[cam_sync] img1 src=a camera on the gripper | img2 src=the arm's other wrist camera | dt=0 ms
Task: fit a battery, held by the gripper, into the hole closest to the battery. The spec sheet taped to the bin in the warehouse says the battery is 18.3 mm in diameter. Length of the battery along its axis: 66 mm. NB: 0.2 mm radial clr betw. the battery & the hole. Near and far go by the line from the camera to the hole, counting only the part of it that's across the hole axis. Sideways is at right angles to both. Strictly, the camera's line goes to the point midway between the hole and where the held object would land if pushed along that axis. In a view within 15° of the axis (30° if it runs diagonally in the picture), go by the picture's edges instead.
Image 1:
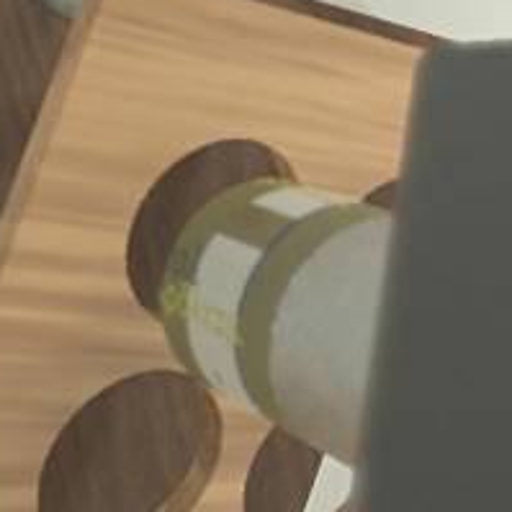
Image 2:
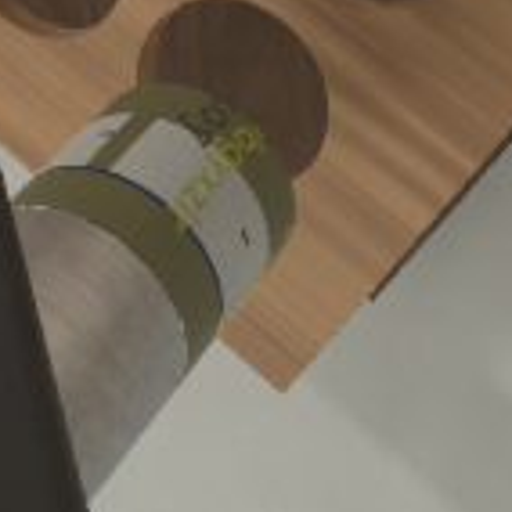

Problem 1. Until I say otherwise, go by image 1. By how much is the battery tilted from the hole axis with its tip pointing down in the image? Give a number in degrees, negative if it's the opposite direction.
7
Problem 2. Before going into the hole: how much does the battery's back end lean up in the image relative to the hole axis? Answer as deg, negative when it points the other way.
7
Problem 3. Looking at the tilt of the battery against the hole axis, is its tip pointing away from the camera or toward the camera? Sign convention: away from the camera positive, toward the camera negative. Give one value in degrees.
9
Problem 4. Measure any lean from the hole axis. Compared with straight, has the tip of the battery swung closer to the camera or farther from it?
farther
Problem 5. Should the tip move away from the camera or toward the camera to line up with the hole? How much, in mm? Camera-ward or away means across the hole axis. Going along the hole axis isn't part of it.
away, 3.7 mm
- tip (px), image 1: (257, 283)
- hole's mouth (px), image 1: (217, 233)
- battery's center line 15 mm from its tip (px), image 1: (350, 323)
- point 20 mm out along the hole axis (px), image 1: (335, 318)
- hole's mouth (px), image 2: (228, 96)
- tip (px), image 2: (192, 177)
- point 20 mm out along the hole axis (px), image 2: (115, 174)
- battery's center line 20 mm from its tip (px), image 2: (67, 318)
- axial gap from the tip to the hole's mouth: 13.4 mm
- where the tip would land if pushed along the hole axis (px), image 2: (262, 124)
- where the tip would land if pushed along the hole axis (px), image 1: (182, 228)
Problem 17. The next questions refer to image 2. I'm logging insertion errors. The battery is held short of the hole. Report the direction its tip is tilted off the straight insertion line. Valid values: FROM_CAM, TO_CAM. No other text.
TO_CAM
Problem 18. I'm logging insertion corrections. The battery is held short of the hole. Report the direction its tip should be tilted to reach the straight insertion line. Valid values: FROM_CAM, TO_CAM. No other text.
FROM_CAM
